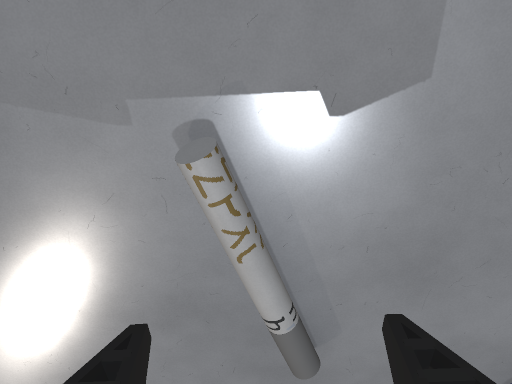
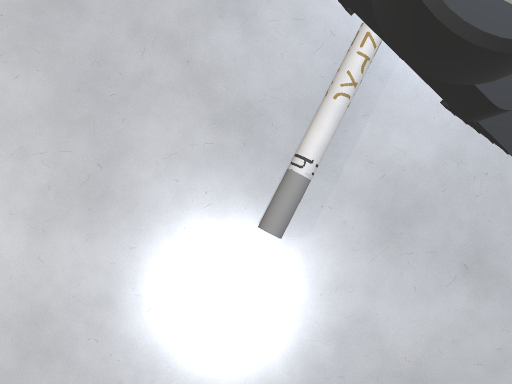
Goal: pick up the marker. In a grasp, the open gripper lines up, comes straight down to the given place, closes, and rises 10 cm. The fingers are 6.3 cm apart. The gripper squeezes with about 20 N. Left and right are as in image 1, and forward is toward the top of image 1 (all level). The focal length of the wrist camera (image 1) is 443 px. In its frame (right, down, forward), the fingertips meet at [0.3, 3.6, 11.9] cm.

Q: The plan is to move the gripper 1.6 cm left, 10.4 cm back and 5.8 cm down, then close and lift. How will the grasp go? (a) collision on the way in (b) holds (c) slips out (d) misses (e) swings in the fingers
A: a

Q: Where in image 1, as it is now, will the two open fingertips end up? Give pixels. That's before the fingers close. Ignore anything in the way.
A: [167, 361] and [290, 356]

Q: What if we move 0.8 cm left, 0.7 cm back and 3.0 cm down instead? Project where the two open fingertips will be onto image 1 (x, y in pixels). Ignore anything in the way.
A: [143, 270] and [332, 262]

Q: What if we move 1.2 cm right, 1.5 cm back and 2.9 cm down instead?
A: [205, 286] and [389, 279]

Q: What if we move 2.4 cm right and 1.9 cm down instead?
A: [240, 278] and [447, 269]

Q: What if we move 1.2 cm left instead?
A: [104, 331] and [338, 322]

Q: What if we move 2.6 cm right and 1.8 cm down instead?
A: [244, 280] and [453, 272]

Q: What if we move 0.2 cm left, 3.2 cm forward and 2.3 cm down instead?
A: [141, 183] and [375, 173]
